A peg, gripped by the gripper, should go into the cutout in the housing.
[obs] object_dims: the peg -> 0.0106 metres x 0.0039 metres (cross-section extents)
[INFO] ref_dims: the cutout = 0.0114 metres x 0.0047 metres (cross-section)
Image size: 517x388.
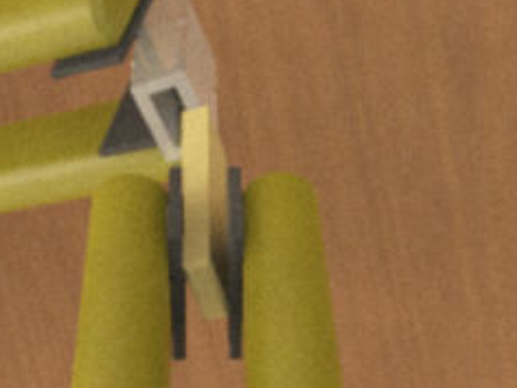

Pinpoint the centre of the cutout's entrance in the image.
[175, 118]
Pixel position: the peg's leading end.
[205, 133]
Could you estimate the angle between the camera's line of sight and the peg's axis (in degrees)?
35
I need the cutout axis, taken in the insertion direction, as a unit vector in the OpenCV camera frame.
[-0.03, -0.66, 0.75]
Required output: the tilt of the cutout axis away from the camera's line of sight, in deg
34
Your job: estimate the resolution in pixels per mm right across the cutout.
6.1
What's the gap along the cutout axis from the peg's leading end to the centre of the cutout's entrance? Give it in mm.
10.8 mm
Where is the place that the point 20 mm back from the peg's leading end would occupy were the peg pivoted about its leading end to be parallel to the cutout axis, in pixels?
[206, 215]
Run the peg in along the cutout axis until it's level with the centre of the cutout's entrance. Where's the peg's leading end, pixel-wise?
[204, 95]
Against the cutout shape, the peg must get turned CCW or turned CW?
CCW
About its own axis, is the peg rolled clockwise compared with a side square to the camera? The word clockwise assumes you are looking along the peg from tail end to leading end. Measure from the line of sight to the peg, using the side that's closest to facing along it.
no
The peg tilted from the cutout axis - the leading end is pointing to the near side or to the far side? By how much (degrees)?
0°
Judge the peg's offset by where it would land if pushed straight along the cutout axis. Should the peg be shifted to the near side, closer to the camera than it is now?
No
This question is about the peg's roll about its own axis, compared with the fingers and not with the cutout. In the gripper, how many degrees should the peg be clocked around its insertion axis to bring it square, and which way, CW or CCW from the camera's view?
16° CW
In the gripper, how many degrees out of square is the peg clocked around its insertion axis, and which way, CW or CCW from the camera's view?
16° CCW
